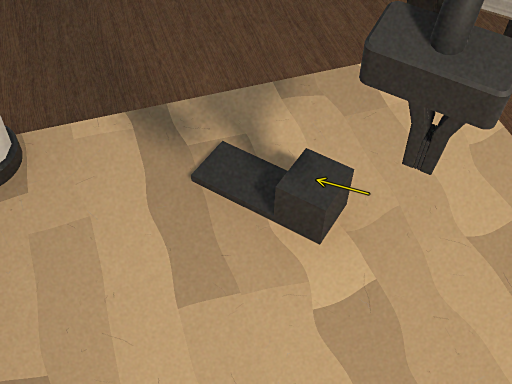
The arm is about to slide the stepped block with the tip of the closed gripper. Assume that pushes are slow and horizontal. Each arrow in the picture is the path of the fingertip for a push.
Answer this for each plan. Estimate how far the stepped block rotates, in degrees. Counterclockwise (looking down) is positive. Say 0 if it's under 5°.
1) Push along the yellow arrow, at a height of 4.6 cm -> 0
